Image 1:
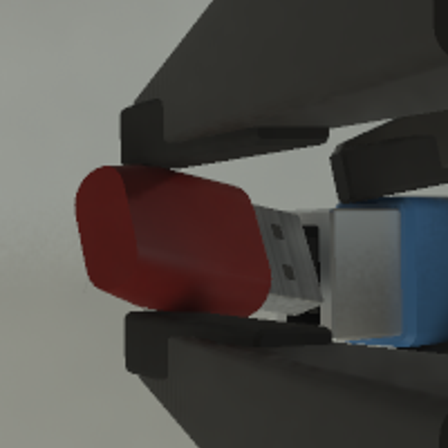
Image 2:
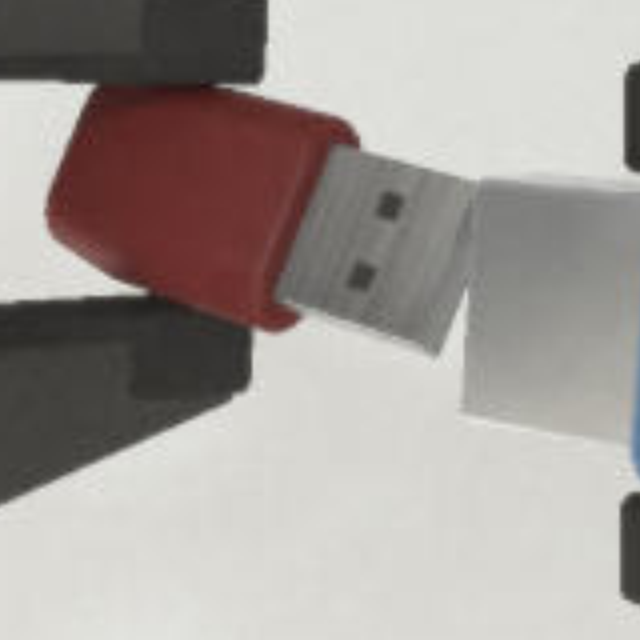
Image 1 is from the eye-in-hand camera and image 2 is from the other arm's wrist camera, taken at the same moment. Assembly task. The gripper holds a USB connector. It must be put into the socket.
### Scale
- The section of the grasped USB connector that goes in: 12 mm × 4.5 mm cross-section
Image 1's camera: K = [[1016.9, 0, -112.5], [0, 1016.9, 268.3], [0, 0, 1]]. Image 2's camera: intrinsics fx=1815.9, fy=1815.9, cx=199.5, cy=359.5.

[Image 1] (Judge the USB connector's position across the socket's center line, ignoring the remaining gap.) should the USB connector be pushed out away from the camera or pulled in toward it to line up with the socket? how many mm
pushed out away from the camera, 1.3 mm
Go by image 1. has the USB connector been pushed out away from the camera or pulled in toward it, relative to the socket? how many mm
pulled in toward the camera, 1.3 mm
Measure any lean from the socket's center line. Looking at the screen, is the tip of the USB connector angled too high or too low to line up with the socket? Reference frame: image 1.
Too low
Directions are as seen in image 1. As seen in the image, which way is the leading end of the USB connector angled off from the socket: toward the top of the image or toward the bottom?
bottom
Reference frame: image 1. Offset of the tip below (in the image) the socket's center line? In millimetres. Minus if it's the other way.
-1.3
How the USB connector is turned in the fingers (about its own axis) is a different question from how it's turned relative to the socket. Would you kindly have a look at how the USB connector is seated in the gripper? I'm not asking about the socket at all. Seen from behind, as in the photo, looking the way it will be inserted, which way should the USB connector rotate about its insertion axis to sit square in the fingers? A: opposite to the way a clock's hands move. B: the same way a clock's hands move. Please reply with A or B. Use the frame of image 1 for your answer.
B
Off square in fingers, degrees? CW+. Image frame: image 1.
-23°
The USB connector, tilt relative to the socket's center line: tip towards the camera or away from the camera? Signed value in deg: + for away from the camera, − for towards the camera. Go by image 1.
+4
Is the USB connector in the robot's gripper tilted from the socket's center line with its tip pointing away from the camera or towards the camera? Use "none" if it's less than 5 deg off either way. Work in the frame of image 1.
none
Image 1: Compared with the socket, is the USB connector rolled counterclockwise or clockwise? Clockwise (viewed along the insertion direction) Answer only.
counterclockwise
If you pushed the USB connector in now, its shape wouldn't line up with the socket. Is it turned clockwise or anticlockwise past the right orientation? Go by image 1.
It's turned anticlockwise past it.
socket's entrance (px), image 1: [302, 275]
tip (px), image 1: [297, 264]
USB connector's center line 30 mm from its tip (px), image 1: [123, 231]
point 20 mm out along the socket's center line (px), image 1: [185, 281]
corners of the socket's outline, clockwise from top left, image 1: [284, 225], [319, 224], [320, 326], [286, 324]
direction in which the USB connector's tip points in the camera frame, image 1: [0.84, 0.12, 0.53]
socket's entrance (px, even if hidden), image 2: [498, 295]
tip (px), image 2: [459, 272]
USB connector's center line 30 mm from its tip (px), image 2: [120, 169]
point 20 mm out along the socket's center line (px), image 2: [264, 261]
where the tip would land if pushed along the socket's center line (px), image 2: [490, 276]
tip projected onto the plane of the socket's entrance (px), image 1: [310, 264]
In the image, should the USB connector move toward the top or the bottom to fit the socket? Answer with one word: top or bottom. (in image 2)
bottom
